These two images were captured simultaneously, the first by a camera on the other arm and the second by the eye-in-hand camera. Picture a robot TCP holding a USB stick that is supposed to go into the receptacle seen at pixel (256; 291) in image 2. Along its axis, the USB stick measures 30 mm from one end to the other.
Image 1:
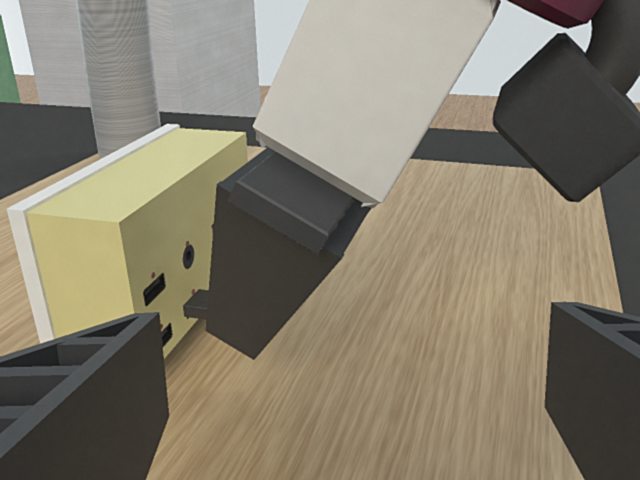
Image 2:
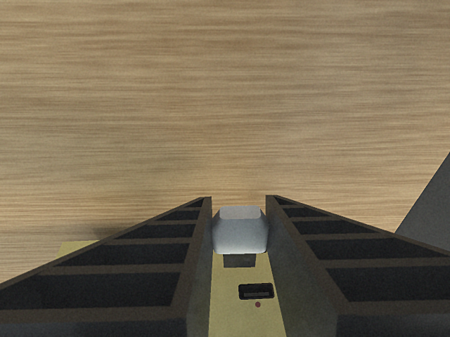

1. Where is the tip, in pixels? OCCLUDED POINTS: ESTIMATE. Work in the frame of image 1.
[191, 302]
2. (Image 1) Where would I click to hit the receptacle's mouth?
[154, 289]
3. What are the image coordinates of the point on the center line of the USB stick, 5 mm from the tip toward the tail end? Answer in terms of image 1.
[204, 304]
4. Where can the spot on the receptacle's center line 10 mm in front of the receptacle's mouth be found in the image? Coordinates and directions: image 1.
[182, 292]
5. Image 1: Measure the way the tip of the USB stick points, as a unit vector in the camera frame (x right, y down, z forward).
[-0.96, -0.10, 0.25]
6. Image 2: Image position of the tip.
[239, 262]
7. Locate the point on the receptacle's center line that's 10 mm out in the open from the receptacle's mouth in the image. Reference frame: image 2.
[257, 278]
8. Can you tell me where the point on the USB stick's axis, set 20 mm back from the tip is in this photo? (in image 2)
[239, 231]
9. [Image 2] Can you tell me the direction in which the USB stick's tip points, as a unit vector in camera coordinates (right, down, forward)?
[0.02, 0.75, 0.67]
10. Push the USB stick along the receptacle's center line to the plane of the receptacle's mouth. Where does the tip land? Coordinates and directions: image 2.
[238, 274]
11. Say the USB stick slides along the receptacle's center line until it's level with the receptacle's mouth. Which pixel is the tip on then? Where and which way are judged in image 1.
[166, 299]
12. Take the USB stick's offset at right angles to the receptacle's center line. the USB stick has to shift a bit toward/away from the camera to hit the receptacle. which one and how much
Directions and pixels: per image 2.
toward, 6 mm
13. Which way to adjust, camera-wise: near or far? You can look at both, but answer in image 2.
Near.
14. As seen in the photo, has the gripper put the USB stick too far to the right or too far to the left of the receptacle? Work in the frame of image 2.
It has put it too far to the left.
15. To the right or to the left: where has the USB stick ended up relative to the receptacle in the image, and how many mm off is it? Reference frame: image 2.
To the left, 7 mm
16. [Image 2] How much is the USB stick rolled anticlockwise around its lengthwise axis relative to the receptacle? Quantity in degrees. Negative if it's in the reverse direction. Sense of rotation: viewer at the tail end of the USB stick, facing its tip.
-2
